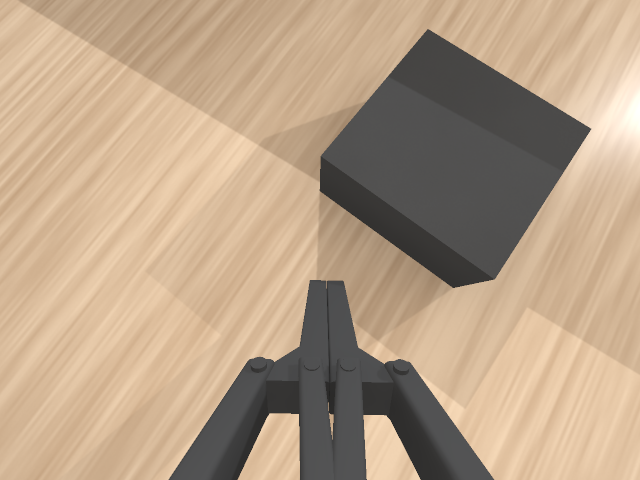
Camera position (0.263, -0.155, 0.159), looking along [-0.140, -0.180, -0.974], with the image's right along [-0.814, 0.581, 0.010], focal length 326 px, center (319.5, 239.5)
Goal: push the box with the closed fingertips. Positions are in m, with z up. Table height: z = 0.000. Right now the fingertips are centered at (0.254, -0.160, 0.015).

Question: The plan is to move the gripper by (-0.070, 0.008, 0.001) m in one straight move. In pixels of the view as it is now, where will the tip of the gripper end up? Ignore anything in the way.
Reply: (460, 217)

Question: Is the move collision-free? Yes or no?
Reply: No
